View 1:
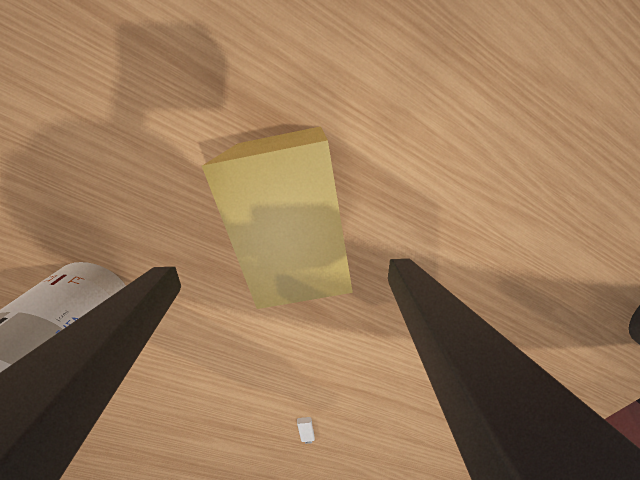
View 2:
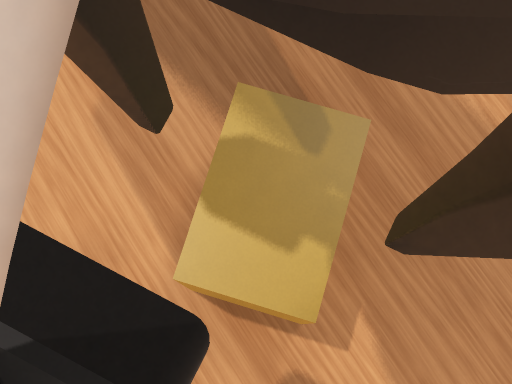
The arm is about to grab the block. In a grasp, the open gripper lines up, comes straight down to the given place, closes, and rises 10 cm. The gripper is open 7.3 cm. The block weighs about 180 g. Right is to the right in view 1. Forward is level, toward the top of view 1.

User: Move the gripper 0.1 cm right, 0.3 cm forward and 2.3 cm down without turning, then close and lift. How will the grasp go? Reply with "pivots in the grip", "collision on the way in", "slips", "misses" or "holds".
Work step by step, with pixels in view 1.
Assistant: Open fingertips: (203, 238) and (378, 233)
Their height above the table: 6.2 cm
Way in: clear.
Between the pads: nothing. They close 0.3 cm short of it.
Answer: misses

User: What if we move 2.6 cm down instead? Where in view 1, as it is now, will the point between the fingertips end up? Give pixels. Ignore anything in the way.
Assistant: (289, 238)

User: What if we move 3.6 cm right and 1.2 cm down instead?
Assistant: (378, 253)

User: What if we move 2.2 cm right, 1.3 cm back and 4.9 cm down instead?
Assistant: (334, 240)

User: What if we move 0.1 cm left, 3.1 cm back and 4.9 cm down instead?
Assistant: (293, 269)

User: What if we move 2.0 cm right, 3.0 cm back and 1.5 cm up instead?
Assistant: (342, 365)

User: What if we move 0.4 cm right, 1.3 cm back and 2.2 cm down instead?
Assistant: (299, 268)

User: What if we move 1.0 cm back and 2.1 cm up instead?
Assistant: (281, 340)
